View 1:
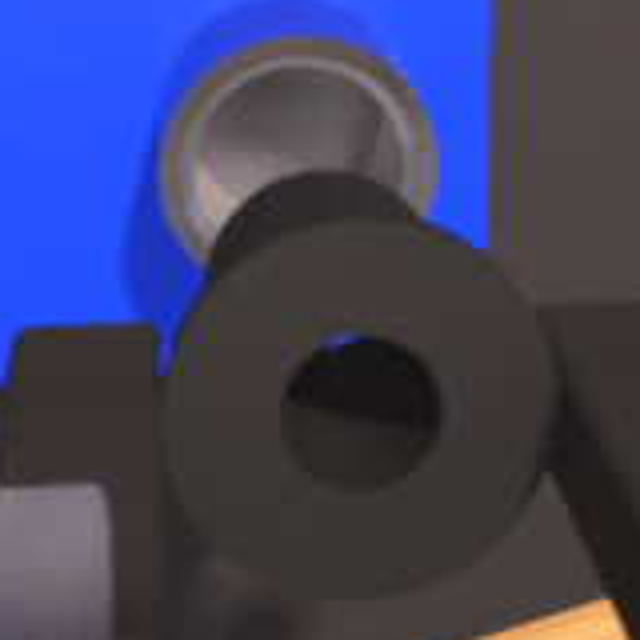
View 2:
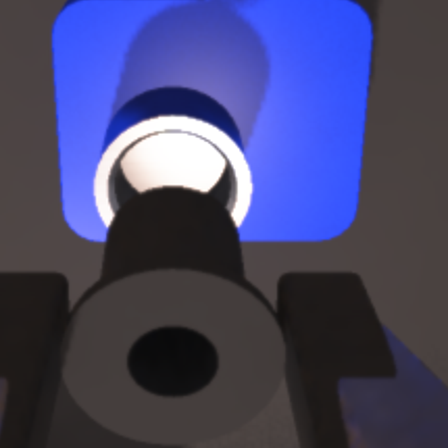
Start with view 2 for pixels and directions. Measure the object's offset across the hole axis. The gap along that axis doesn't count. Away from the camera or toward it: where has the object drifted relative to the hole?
Toward it

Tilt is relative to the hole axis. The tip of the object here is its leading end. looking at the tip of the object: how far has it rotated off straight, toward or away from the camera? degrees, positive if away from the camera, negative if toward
-4°

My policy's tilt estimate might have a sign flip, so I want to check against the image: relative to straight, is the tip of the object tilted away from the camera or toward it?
The tip is tilted toward the camera.

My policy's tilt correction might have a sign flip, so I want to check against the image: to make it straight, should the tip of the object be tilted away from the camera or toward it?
The tip should be tilted away from the camera.
